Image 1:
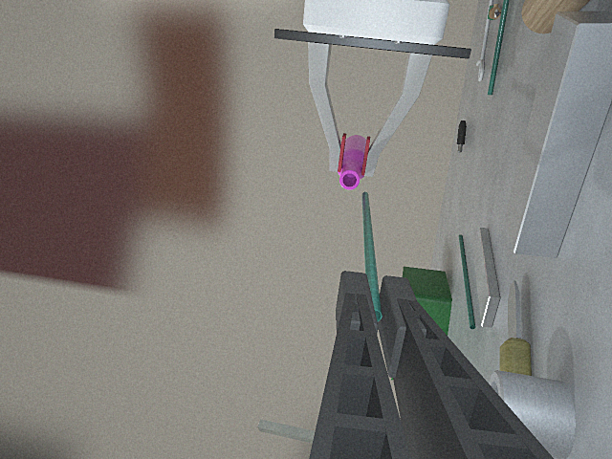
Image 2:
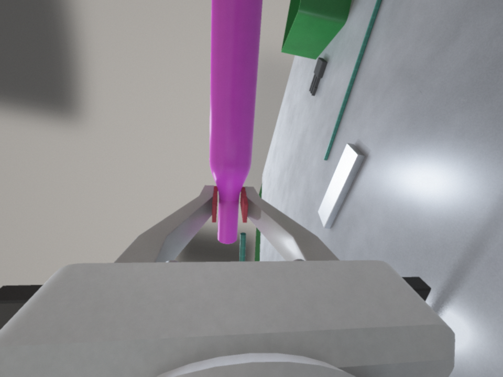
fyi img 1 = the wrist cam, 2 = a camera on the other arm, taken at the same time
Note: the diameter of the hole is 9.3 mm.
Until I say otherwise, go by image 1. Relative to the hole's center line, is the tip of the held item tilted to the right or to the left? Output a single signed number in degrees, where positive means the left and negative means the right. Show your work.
Tip at (365, 195)
50 mm back along its center line: (366, 215)
If it were straight, that would be at (364, 217)
The difference has a component of 2.4 px to the right
At about 1.8 px/mm, that's 2.4 / 1.8 = 1.3 mm
Its back end leans asin(1.3 / 50) = 1° that way, so its tip points to the left
=> 1
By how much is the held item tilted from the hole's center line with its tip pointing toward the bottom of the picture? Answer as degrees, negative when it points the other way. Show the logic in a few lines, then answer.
Tip at (365, 195)
50 mm back along its center line: (366, 215)
If it were straight, that would be at (364, 217)
The difference has a component of 2.0 px toward the top of the picture
At about 1.7 px/mm, that's 2.0 / 1.7 = 1.2 mm
Its back end leans asin(1.2 / 50) = 1° that way, so its tip points toward the bottom of the picture
=> 1
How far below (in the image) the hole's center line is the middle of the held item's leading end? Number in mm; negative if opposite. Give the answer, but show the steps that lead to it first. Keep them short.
Tip at (365, 195), hole at (349, 180)
Gap along the axis ≈ 0.8 mm
Pushed straight in, it lands at (365, 194)
Its miss has a component of 14.1 px toward the bottom of the picture
Scale that way ≈ 1.46 px/mm
Offset = 14.1 / 1.46 = 9.7 mm
=> 9.7
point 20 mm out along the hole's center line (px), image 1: (348, 187)
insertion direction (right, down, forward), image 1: [0.15, -0.33, 0.93]
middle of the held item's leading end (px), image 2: (243, 233)
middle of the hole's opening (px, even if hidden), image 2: (227, 238)
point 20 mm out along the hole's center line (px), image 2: (226, 263)
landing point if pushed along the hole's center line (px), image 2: (243, 232)
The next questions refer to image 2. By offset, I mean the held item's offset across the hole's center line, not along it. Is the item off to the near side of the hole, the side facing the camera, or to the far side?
far
